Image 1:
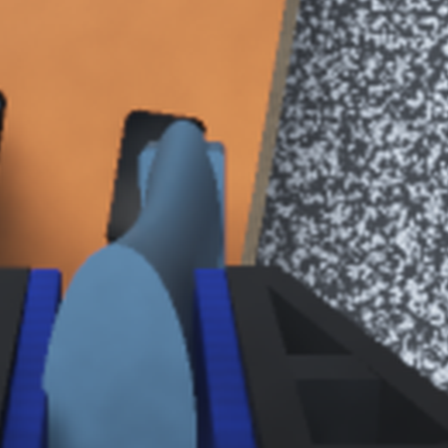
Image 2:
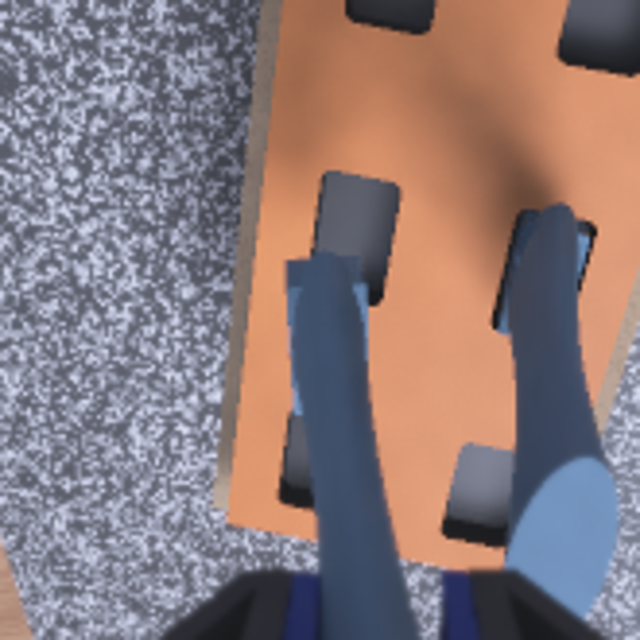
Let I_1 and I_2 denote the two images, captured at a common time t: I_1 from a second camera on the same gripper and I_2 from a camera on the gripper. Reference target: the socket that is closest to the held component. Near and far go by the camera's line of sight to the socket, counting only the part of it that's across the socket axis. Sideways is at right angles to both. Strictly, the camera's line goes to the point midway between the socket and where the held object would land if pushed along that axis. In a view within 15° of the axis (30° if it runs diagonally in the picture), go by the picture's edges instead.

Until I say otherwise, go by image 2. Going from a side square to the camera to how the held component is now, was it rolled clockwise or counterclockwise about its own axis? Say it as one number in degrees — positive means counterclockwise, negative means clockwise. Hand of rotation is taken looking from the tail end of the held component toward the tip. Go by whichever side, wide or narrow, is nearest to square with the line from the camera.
-4.9
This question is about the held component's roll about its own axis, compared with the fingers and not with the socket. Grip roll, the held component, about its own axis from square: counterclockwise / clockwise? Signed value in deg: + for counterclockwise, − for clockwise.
0.2
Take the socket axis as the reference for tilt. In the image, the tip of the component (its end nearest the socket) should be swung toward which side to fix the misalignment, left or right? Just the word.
right
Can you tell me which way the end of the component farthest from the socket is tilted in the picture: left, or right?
Right
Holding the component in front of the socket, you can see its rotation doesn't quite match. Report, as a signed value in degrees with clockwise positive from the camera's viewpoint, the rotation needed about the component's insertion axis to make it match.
+9.6 degrees
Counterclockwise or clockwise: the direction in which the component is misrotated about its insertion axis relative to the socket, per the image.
counterclockwise
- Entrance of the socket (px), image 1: [155, 182]
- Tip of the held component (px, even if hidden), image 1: [186, 213]
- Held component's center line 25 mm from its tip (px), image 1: [172, 260]
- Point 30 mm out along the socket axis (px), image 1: [192, 233]
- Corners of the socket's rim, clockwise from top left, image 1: [126, 107], [208, 119], [185, 256], [103, 246]
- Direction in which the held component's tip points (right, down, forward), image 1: [0.10, -0.05, 0.99]
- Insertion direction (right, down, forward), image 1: [-0.13, -0.09, 0.99]
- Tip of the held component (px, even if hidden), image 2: [324, 318]
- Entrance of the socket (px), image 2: [352, 240]
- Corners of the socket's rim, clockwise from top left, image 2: [322, 167], [403, 184], [381, 308], [305, 293]
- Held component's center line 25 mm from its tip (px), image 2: [339, 424]
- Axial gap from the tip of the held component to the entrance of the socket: 24.5 mm
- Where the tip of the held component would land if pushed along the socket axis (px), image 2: [351, 247]
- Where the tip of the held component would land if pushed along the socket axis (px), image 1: [157, 174]
